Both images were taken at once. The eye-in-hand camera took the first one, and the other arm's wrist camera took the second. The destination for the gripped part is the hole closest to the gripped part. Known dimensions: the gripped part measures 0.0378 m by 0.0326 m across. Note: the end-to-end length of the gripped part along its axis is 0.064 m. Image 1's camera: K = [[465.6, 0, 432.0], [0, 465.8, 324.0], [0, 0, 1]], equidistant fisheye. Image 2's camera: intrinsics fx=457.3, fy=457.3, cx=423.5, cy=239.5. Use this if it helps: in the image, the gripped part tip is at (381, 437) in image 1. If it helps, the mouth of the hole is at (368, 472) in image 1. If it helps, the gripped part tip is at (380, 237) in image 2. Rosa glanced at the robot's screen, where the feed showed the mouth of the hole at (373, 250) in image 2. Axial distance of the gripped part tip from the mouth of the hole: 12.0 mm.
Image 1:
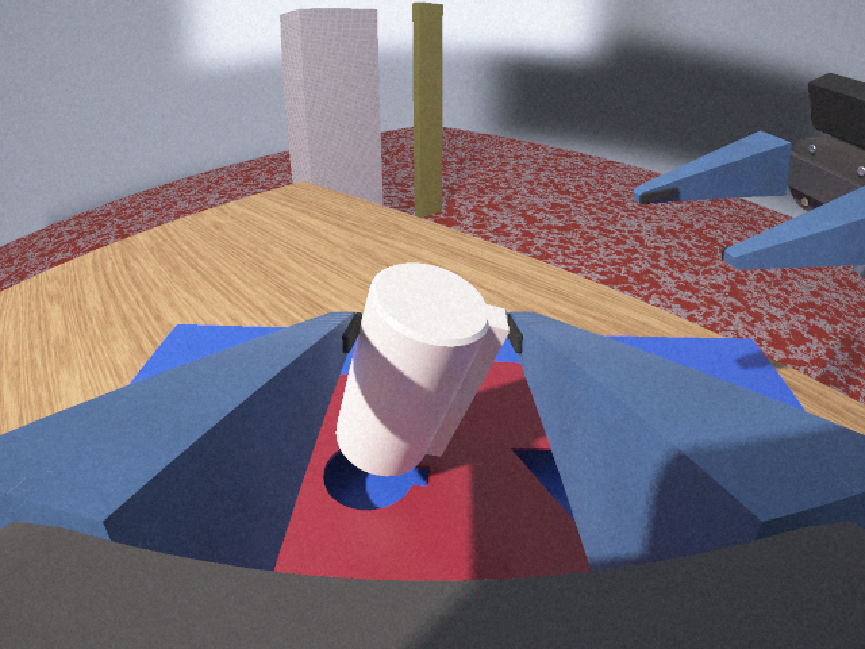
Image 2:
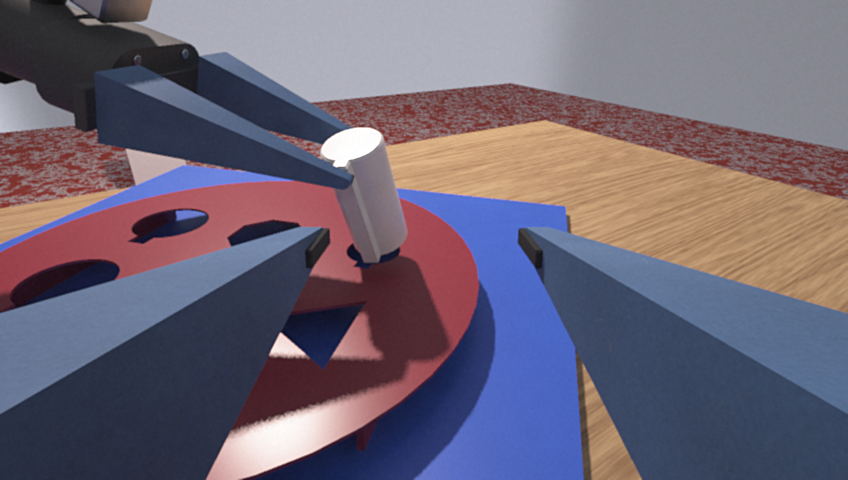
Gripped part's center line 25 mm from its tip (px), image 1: (397, 393)
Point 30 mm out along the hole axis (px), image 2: (371, 205)
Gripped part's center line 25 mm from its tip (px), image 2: (370, 204)
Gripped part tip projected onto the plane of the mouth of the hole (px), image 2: (381, 255)
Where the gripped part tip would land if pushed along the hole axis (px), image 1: (383, 459)
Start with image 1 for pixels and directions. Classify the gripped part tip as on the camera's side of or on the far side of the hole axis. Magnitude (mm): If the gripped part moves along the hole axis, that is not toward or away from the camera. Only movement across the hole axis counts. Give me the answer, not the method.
Far side, 5.5 mm
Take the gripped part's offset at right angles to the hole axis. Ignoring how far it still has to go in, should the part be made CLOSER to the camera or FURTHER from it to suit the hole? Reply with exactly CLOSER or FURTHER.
CLOSER
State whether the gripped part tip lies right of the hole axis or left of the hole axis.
Right
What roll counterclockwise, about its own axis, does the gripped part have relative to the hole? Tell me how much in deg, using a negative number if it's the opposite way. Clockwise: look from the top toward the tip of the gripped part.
2.7
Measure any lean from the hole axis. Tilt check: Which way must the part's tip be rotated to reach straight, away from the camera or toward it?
The tip must be rotated 10.9° toward the camera.
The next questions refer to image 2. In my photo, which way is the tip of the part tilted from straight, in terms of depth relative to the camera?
Away from the camera
